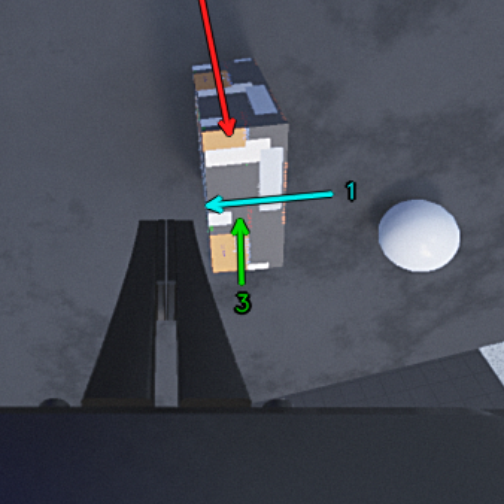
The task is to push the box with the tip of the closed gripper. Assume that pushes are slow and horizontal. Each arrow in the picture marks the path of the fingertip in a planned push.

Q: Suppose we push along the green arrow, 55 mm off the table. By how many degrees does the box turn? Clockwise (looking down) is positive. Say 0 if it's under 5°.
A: 0
